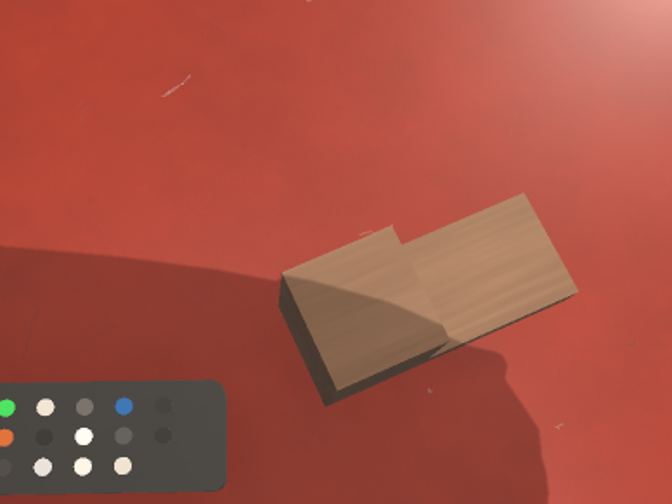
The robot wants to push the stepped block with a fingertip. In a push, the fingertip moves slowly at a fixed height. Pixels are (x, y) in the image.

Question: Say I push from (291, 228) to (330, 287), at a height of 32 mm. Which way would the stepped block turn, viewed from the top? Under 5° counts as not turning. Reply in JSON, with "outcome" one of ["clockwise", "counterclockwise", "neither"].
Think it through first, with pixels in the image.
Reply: In the image, it goes mostly down.
The center of mass is at (394, 307). Projected to the push's height, it's at (400, 298).
The push's line passes left of the center of mass.
Pushing down, left of the center of mass, turns it counterclockwise.
Answer: {"outcome": "counterclockwise"}
